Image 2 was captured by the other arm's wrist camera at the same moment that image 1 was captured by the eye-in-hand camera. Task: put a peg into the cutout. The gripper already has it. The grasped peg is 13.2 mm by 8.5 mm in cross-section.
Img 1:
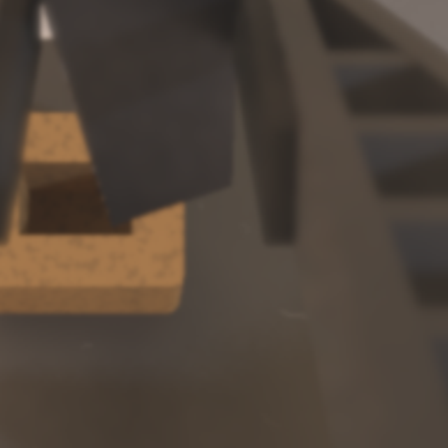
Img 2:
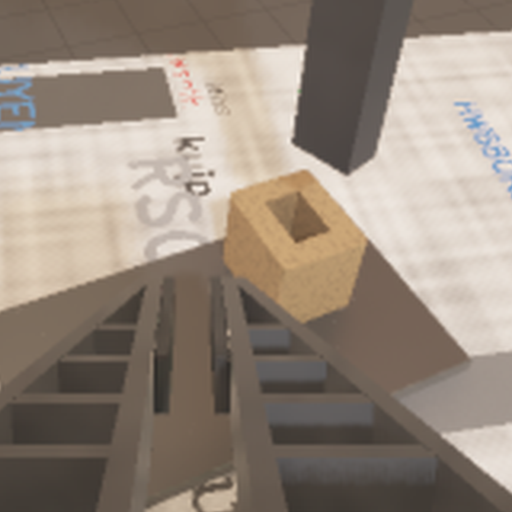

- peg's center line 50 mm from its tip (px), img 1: (138, 22)
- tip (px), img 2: (332, 152)

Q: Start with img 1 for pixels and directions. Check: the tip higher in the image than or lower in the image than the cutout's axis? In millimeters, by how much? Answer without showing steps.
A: lower, 2.5 mm

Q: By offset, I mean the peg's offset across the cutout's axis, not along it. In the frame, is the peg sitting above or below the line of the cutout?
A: Below
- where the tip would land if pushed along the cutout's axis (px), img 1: (156, 219)
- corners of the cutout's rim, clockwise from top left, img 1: (19, 161), (133, 161), (133, 236), (17, 236)
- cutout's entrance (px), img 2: (297, 216)
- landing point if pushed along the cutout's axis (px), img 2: (310, 249)
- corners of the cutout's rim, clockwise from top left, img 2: (263, 202), (298, 191), (331, 231), (295, 243)
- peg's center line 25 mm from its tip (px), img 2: (356, 29)

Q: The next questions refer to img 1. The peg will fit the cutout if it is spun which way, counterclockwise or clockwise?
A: clockwise

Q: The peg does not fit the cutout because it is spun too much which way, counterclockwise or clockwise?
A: counterclockwise
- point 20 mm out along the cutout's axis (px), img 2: (311, 144)
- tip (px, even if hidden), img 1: (159, 169)

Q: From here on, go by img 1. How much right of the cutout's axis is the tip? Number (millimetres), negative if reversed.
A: 9.6

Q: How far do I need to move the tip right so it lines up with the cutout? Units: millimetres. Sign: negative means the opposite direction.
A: -9.6
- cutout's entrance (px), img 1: (75, 198)
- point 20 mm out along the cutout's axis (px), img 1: (69, 160)

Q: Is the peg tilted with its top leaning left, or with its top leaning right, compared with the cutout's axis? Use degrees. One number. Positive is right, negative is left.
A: -3

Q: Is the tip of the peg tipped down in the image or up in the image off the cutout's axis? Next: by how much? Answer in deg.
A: 0°

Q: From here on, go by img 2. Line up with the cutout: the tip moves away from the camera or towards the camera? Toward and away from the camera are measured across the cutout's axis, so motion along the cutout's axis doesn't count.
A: away

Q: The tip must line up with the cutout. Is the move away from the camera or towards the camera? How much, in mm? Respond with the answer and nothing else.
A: away, 9.0 mm
